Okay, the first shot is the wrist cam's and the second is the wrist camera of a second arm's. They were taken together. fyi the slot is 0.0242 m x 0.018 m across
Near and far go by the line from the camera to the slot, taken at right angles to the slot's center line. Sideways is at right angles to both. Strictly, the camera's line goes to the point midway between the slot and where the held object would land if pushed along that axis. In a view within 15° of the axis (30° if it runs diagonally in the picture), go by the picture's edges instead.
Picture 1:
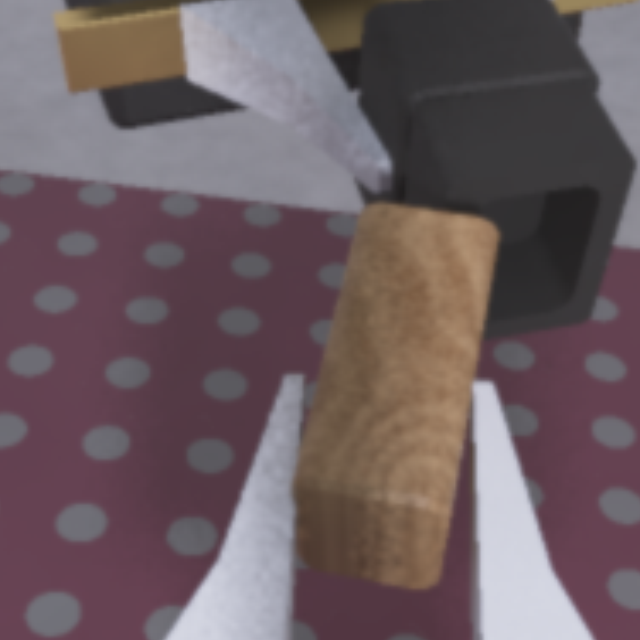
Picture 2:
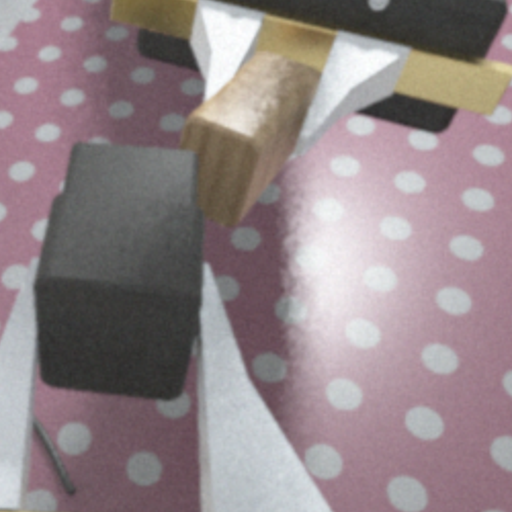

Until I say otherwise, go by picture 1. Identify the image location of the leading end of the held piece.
(425, 265)

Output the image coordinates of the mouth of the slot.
(526, 259)

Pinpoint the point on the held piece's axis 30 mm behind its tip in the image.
(383, 466)

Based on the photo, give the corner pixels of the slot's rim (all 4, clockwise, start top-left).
(475, 201), (605, 182), (570, 308), (454, 328)

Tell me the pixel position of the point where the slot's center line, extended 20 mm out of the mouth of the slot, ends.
(578, 367)

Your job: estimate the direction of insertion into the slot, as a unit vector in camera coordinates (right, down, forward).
[-0.24, -0.77, 0.59]

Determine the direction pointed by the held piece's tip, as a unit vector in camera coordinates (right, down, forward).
[0.20, -0.84, 0.50]

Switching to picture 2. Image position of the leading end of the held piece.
(210, 175)

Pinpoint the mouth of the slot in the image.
(130, 204)

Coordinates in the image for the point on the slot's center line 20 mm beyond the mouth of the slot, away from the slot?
(137, 146)

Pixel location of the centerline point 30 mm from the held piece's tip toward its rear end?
(262, 117)

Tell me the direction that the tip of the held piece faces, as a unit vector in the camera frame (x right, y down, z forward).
[-0.54, 0.56, -0.63]

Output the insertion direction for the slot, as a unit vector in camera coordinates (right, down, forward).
[-0.14, 0.76, -0.64]

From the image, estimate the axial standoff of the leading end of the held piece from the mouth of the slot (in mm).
4.4 mm

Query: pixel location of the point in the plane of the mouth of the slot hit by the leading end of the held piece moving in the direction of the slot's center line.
(210, 189)

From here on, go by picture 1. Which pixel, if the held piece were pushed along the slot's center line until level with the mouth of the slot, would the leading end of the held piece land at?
(416, 242)

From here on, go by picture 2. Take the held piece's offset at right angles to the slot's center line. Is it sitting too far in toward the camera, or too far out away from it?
Too far in toward the camera

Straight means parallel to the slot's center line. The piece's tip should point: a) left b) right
b

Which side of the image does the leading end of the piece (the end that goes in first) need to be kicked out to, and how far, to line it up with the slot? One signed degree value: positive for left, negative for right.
-25°

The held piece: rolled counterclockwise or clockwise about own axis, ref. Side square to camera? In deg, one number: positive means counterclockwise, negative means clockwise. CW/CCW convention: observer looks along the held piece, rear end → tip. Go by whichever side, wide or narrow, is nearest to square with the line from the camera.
-23

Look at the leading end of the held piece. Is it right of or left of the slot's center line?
right

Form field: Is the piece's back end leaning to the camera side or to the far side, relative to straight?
The back end leans 9° to the far side.

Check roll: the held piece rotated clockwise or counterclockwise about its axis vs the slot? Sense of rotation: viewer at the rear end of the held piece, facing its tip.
counterclockwise

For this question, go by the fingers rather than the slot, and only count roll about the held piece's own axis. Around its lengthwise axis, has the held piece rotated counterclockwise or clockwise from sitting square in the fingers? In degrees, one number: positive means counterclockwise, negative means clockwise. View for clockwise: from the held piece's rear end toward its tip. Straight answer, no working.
0

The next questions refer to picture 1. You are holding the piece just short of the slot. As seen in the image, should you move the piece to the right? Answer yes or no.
Yes

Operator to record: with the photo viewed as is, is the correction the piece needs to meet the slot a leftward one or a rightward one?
Rightward

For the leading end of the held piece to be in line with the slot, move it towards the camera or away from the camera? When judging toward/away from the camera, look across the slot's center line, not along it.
away
